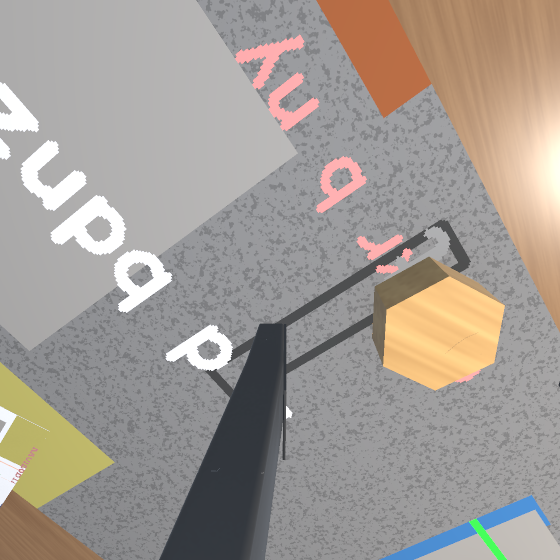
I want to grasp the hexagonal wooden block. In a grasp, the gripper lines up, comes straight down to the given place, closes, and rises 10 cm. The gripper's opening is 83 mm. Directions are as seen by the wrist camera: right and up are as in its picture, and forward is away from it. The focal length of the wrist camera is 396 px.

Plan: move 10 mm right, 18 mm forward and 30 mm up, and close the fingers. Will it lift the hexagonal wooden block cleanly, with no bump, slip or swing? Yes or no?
No

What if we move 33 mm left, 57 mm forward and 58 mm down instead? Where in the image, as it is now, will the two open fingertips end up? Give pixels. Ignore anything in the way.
(210, 461) and (398, 464)

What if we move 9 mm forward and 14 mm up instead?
(285, 306) and (545, 309)
